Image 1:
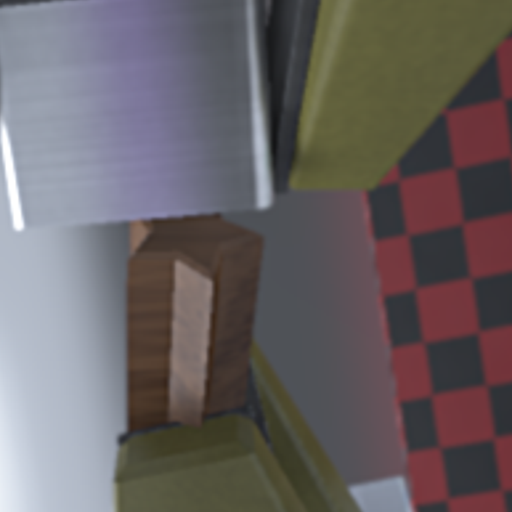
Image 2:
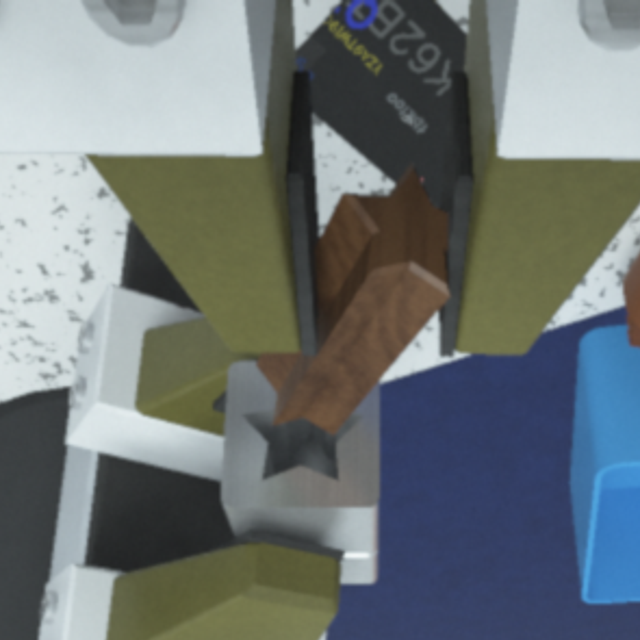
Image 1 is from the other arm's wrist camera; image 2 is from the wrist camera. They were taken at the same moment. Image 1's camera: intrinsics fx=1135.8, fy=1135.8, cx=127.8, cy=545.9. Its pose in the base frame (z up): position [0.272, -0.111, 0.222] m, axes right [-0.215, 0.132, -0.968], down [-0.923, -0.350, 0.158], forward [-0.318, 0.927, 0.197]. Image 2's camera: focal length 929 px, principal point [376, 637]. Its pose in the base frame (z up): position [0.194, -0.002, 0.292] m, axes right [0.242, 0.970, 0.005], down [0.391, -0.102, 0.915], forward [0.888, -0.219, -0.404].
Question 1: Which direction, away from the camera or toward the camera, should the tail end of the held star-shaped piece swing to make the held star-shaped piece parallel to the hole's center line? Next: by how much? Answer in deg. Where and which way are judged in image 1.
toward, 20°

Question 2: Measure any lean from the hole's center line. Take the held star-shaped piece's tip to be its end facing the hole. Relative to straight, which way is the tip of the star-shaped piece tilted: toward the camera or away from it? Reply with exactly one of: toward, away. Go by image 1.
toward

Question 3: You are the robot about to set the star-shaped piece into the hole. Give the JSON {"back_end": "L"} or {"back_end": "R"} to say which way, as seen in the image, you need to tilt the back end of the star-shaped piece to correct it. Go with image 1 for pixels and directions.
{"back_end": "R"}

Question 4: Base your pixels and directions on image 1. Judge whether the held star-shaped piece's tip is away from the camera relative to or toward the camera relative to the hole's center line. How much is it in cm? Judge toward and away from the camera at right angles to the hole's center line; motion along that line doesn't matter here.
away, 0.02 cm
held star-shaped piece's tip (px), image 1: [189, 229]
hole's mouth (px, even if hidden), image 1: [146, 181]
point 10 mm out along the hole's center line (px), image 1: [159, 314]
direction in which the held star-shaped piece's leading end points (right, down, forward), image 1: [0.00, -0.60, -0.80]
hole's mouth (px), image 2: [302, 433]
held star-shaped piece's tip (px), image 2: [304, 390]
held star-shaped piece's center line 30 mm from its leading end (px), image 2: [410, 230]
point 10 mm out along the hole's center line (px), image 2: [294, 381]
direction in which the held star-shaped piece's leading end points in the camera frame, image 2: [-0.33, 0.14, 0.93]
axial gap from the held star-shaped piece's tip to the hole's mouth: 0.38 cm
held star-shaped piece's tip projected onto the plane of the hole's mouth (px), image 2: [306, 410]
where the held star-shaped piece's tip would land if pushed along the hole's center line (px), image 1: [185, 176]

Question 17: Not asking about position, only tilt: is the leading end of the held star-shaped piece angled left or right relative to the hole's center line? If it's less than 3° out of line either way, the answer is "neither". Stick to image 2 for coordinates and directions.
left
